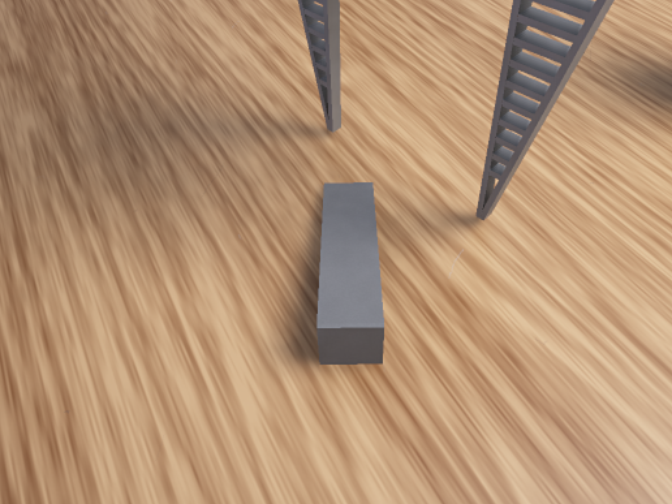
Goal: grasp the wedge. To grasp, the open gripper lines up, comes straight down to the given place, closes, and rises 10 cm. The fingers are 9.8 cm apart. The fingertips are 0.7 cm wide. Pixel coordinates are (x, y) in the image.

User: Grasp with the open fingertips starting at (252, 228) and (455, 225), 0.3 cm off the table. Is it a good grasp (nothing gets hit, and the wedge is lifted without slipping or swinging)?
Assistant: Yes
